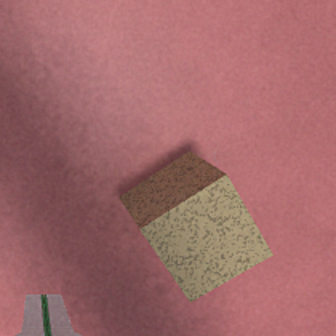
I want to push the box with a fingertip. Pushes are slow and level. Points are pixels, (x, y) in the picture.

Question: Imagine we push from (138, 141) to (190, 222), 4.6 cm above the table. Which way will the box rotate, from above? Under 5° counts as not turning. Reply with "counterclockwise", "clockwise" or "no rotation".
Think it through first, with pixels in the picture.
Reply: In the picture, it goes mostly down.
The center of mass is at (189, 224). Projected to the push's height, it's at (200, 235).
The push's line passes through the center of mass.
Pushing down, through the center of mass, slides it with almost no turn.
Answer: no rotation
